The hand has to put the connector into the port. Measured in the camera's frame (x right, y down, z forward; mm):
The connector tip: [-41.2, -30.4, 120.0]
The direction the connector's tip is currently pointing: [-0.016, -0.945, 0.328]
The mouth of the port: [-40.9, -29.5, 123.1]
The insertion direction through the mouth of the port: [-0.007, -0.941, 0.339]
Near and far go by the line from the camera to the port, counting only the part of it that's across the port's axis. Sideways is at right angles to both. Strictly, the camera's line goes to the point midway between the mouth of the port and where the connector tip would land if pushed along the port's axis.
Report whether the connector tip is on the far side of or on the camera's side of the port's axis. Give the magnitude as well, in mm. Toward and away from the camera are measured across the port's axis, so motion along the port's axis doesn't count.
Camera's side, 2.9 mm

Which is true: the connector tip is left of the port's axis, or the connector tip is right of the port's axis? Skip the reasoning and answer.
Left

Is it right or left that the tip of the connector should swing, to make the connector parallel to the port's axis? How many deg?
Right, 1°

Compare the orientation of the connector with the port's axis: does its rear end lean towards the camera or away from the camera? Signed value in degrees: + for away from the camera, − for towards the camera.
0
